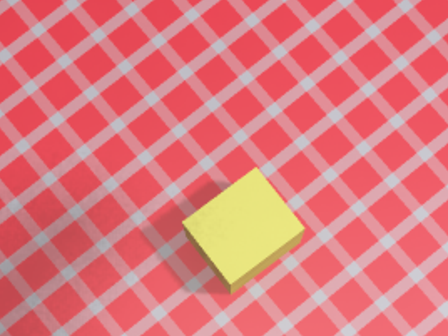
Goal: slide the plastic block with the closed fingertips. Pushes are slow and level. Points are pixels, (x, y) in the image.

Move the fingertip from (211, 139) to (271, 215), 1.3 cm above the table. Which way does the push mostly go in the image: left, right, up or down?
down

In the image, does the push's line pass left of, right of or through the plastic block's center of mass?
Right of it

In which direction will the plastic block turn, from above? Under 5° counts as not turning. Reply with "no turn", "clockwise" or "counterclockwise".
clockwise
